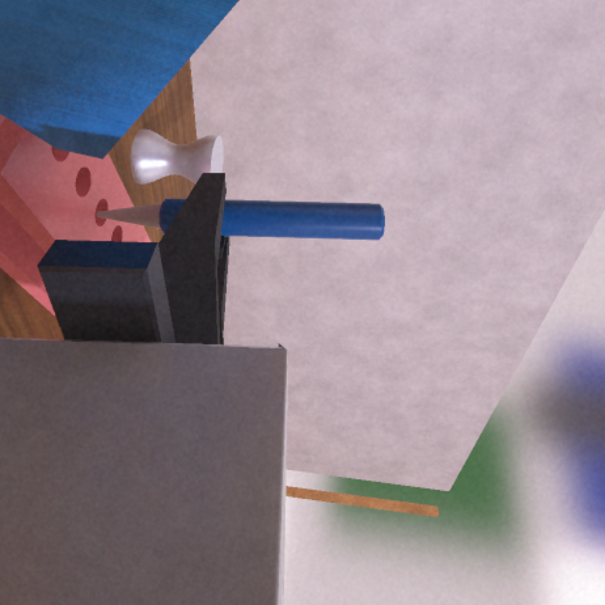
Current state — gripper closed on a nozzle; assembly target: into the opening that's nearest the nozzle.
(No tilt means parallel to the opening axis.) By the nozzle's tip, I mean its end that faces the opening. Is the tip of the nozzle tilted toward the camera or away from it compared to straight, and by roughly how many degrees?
Toward the camera, 2°
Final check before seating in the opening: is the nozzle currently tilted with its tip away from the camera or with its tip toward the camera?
It is tilted with its tip 2° toward the camera.
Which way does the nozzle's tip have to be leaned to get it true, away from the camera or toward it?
Away
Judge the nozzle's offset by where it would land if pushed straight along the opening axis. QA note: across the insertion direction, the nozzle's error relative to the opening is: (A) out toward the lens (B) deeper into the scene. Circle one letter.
A
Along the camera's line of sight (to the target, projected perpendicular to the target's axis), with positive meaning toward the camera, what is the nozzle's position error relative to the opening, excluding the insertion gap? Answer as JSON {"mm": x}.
{"mm": 3.1}
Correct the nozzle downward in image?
No
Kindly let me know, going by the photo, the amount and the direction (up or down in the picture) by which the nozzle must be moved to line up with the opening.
Up, 0.7 mm
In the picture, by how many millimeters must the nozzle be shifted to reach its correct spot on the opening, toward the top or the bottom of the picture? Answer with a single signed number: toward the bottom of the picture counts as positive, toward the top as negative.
-0.7 mm
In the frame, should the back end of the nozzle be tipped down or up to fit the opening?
down
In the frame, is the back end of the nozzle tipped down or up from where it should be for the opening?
up
